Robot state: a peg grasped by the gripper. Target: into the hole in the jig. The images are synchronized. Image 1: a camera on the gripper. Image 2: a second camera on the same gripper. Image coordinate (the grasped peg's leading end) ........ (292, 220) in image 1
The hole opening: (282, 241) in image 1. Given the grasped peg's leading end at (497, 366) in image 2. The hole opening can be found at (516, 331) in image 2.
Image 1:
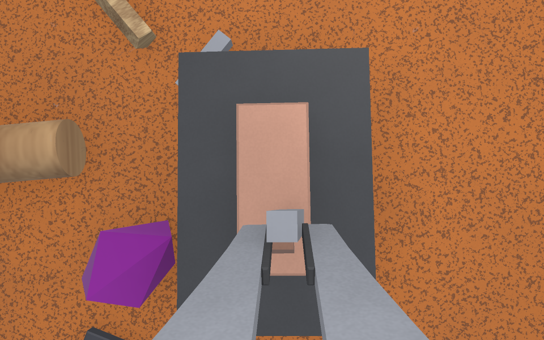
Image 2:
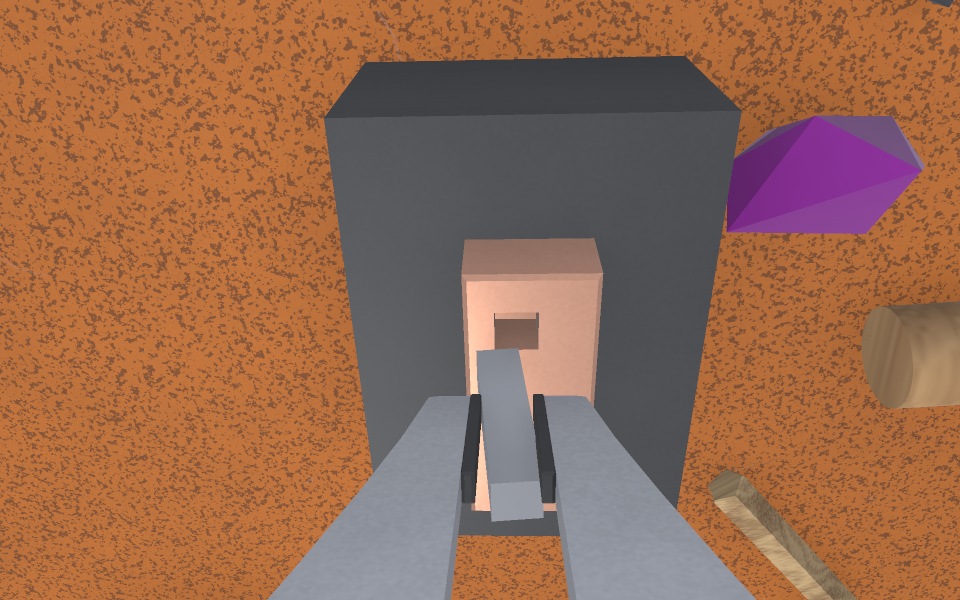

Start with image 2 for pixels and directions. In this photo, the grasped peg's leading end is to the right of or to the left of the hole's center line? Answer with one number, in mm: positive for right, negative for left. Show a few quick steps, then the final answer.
Leading end at (497, 366), hole at (516, 331)
Gap along the axis ≈ 1.4 mm
Pushed straight in, it lands at (497, 361)
Its miss has a component of 19.3 px left
Scale that way ≈ 5.72 px/mm
Offset = 19.3 / 5.72 = 3.4 mm
Final answer: -3.4
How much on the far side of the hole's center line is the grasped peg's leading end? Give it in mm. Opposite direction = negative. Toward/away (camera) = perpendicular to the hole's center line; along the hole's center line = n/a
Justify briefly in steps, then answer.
Leading end at (497, 366), hole at (516, 331)
Gap along the axis ≈ 1.4 mm
Pushed straight in, it lands at (497, 361)
Its miss has a component of 29.9 px to the far side
Scale that way ≈ 4.73 px/mm
Offset = 29.9 / 4.73 = 6.3 mm
Final answer: 6.3
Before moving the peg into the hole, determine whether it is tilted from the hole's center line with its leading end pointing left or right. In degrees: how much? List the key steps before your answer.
Leading end at (497, 366)
30 mm back along its center line: (516, 494)
If it were straight, that would be at (496, 493)
The difference has a component of 19.8 px right
At about 7.18 px/mm, that's 19.8 / 7.18 = 2.8 mm
Its back end leans asin(2.8 / 30) = 5° that way, so its leading end points left
Final answer: Left, 5 degrees
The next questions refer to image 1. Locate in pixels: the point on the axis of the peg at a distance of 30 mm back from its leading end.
(282, 226)
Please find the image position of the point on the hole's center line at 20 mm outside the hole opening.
(281, 248)
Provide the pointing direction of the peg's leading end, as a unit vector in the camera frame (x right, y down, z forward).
[0.13, 0.08, 0.99]
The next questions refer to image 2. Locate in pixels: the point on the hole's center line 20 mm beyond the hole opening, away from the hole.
(519, 405)
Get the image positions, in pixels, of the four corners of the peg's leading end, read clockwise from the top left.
(476, 350), (518, 348), (518, 381), (477, 384)
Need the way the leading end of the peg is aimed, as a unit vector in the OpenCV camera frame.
[-0.07, -0.51, 0.86]
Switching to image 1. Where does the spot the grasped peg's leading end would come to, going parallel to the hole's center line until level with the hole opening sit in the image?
(292, 220)
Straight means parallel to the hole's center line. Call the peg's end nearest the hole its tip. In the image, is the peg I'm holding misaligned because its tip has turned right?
Yes
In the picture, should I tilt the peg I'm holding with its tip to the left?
Yes
